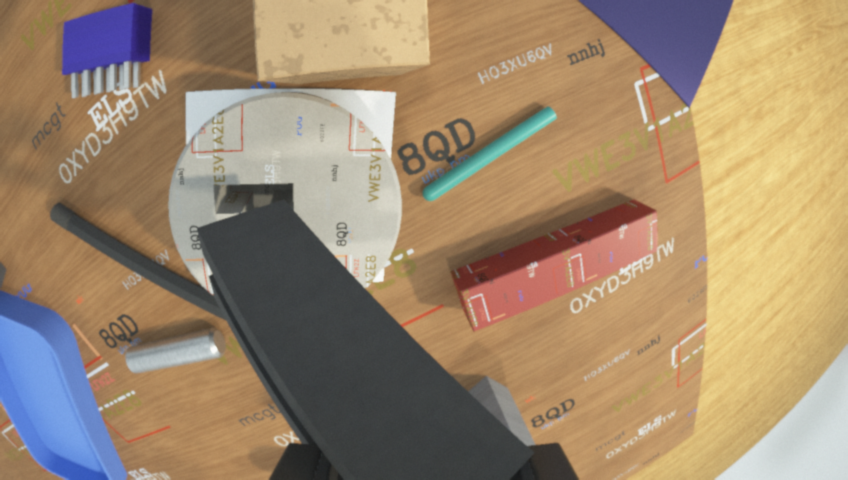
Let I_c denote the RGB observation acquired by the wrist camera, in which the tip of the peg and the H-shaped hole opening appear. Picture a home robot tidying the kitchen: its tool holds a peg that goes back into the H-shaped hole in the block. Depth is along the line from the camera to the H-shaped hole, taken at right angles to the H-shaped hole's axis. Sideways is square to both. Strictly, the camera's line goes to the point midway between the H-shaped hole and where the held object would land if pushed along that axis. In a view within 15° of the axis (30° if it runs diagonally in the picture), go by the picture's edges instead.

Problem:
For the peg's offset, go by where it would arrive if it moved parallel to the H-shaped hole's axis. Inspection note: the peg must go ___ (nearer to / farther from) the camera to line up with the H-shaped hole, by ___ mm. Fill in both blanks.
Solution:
Nearer to, 1.1 mm
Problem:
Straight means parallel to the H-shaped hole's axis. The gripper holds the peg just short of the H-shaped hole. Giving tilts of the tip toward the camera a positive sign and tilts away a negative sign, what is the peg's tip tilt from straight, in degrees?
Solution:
+4°
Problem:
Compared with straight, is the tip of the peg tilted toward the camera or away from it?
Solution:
The tip is tilted 4° toward the camera.
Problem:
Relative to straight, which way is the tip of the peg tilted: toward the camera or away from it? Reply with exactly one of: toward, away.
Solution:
toward
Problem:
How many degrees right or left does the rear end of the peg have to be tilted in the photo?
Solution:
33° left.
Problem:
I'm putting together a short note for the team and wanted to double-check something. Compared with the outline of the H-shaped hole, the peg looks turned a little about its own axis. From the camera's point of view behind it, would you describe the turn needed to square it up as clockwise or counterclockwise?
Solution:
Clockwise
